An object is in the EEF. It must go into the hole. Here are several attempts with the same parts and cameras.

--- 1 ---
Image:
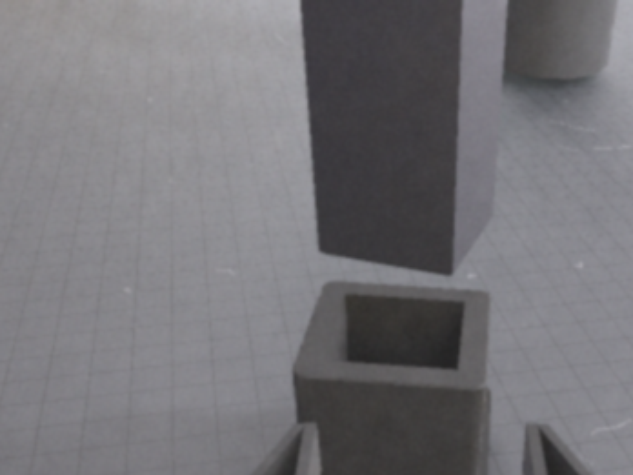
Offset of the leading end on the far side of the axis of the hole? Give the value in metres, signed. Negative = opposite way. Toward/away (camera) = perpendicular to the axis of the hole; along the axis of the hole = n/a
-0.0009
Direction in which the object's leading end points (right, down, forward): [-0.01, 0.78, 0.63]

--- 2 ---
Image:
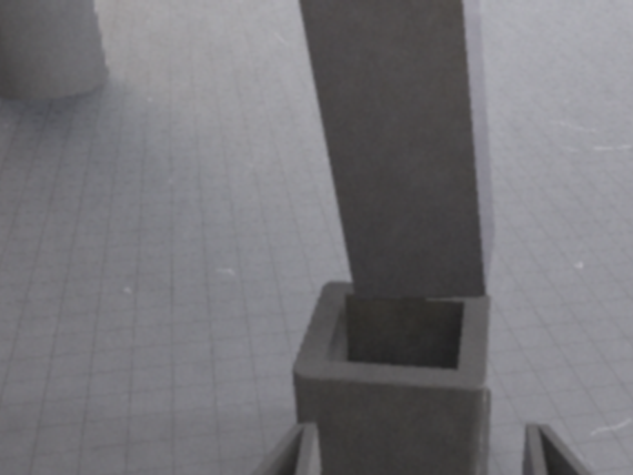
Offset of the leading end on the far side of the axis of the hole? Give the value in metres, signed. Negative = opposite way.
0.0072
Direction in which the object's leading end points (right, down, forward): [0.12, 0.77, 0.63]
